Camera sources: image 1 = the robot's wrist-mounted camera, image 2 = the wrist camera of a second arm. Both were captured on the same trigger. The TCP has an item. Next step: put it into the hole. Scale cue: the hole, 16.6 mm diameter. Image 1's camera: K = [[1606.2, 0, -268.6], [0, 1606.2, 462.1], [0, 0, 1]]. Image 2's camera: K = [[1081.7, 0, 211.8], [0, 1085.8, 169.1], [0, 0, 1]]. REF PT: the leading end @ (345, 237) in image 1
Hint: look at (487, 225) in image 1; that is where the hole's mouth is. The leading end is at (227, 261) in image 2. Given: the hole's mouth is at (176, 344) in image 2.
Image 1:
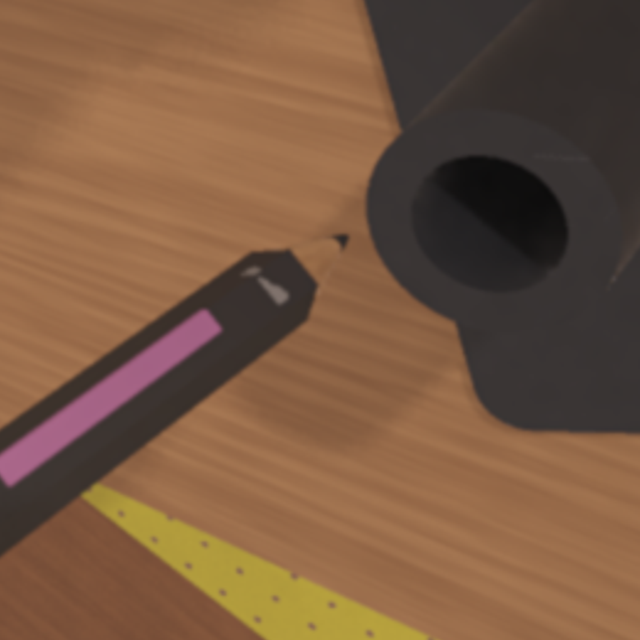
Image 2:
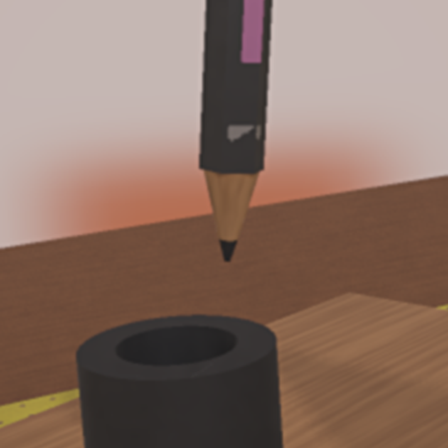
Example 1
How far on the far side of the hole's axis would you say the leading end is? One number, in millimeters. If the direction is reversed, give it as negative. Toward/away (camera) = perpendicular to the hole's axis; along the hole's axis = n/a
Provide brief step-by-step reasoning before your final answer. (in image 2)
Image 2: leading end at (227, 261), hole at (176, 344)
Image 1: leading end at (345, 237), hole at (487, 225)
Let g be the gap along the axis, d the offset away from image 2's camera, and s the offset to the right in image 2
s ≈ 7.8 mm
In image 2 it looks 10.9 mm out along the axis: 0.95 g + 0.31 d - 0.01 s = 10.9
In image 1 it looks 9.3 mm out along the axis: 0.59 g + 0.75 d - 0.29 s = 9.3
Solving: g = 8.8 mm, d = 8.5 mm
Answer: 8.5

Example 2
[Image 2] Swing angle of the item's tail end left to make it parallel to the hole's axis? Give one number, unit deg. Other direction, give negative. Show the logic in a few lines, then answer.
Leading end at (227, 261)
30 mm back along its center line: (237, 46)
If it were straight, that would be at (212, 46)
The difference has a component of 24.5 px right
At about 7.32 px/mm, that's 24.5 / 7.32 = 3.3 mm
Its tail end leans asin(3.3 / 30) = 6° that way, so its leading end points left
Answer: 6
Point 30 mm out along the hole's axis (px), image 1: (357, 371)
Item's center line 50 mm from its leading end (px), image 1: (60, 447)
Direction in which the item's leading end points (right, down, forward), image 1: [0.72, -0.46, 0.51]
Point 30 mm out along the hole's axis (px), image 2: (159, 121)
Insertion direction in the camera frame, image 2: [0.07, 0.99, 0.16]
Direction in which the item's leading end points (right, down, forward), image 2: [-0.04, 0.99, 0.15]
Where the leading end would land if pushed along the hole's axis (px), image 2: (231, 321)
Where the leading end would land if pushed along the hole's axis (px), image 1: (382, 199)

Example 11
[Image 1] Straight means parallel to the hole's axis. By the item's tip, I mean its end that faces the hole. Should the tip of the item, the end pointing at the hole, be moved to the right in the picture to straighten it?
No
